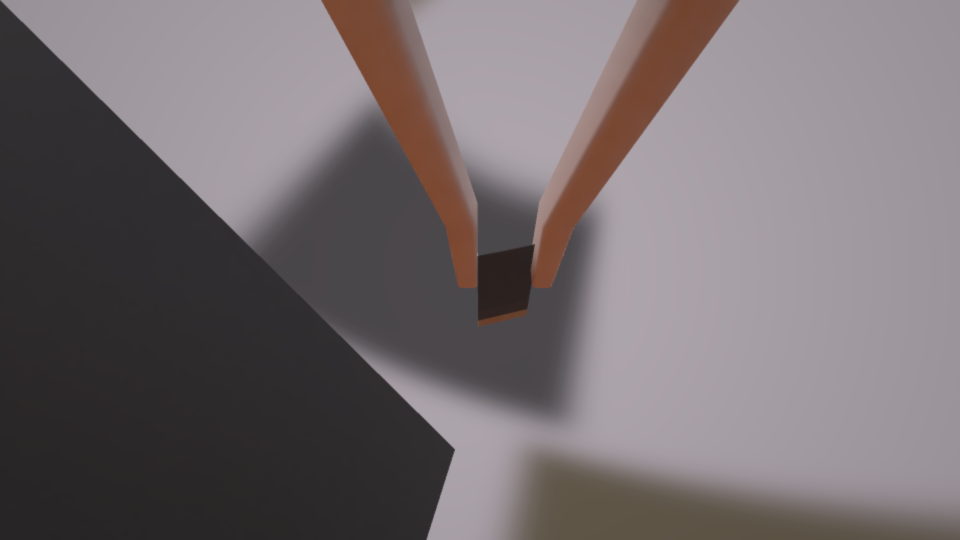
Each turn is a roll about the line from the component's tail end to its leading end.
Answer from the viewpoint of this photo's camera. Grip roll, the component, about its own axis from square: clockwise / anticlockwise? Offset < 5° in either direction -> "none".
anticlockwise
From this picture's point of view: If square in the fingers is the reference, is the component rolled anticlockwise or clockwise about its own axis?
anticlockwise
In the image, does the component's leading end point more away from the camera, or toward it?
away
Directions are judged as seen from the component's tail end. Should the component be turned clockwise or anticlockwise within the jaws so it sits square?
clockwise
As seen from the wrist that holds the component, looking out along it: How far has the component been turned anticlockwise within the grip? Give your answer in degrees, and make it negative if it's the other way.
15
